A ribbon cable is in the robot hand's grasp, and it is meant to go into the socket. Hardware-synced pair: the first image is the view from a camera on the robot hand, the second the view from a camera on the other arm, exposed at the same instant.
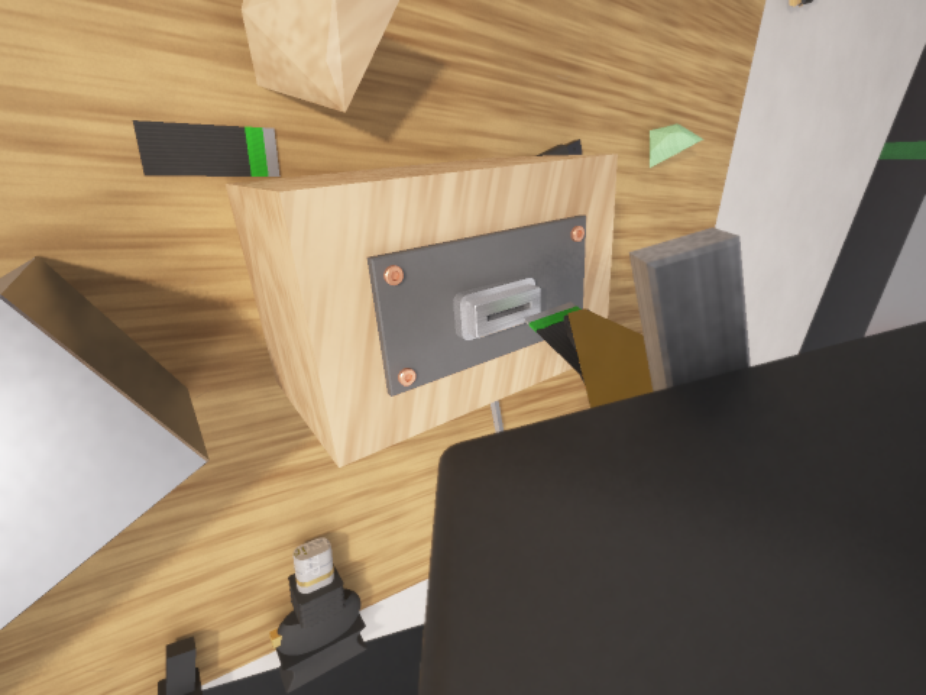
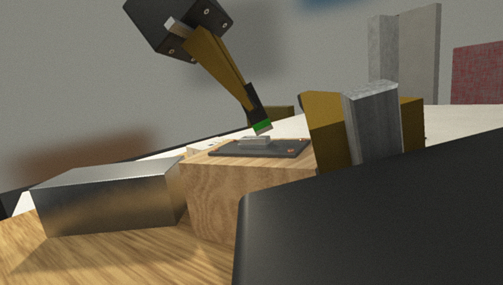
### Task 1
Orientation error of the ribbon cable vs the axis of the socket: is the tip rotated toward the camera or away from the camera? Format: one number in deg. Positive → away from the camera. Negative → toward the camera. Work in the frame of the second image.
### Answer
-7

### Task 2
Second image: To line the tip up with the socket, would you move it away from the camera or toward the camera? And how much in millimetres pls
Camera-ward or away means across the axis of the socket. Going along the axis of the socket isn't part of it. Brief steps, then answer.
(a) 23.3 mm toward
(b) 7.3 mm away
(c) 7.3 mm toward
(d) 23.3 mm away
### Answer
The second image: tip at (265, 132), socket at (254, 137)
The first image: tip at (547, 311), socket at (510, 312)
Let g be the gap along the axis, d the offset away from the second image's camera, and s the offset to the right in the second image
s ≈ 9.9 mm
In the second image it looks 2.6 mm out along the axis: 0.98 g + 0.22 d = 2.6
In the first image it looks 11.3 mm out along the axis: 0.68 g - 0.62 d + 0.39 s = 11.3
Solving: g = 4.3 mm, d = -7.3 mm
So: b

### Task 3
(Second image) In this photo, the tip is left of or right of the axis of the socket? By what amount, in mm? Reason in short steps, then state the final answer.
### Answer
Tip at (265, 132), socket at (254, 137)
Gap along the axis ≈ 4.3 mm
Pushed straight in, it lands at (265, 137)
Its miss has a component of 11.3 px right
Scale that way ≈ 1.14 px/mm
Offset = 11.3 / 1.14 = 9.9 mm
So: 9.9 mm right

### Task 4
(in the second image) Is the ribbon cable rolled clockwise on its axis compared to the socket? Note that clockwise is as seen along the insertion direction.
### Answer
no

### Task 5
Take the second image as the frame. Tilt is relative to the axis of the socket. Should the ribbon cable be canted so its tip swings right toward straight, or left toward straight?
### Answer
Left

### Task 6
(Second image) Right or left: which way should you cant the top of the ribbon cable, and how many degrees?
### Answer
Right, 19 degrees
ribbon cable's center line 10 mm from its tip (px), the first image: (561, 322)
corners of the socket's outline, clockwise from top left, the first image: (487, 316), (530, 302), (530, 308), (488, 321)
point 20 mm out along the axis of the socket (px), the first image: (555, 328)
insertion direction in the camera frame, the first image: [-0.56, -0.30, 0.77]
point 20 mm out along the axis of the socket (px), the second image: (251, 114)
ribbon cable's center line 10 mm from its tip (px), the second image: (260, 121)
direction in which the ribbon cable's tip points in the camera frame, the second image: [0.45, 0.89, 0.09]
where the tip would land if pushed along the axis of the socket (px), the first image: (538, 308)

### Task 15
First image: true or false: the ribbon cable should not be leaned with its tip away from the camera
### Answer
true
